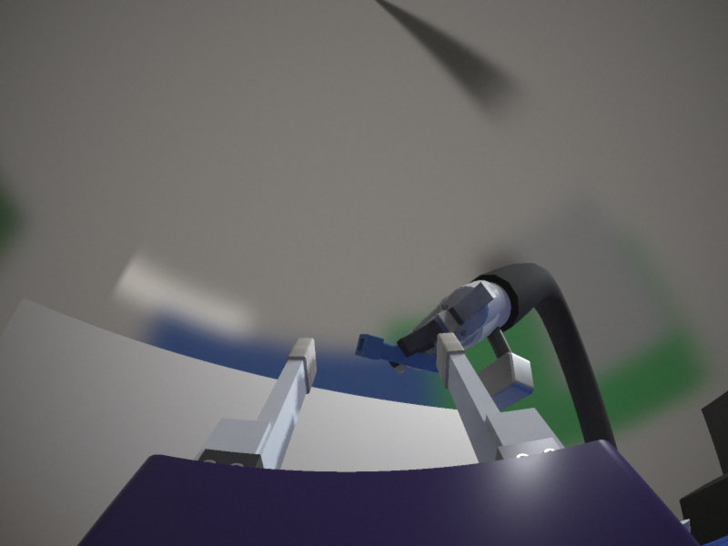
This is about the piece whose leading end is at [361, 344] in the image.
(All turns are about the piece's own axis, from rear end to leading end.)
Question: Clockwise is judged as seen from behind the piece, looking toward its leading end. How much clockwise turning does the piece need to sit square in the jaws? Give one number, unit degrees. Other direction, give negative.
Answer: 31
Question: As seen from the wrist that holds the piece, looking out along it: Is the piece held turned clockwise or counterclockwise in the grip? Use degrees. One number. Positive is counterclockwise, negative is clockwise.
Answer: 31
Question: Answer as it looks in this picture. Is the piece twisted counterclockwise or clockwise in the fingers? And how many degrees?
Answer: clockwise, 31 deg
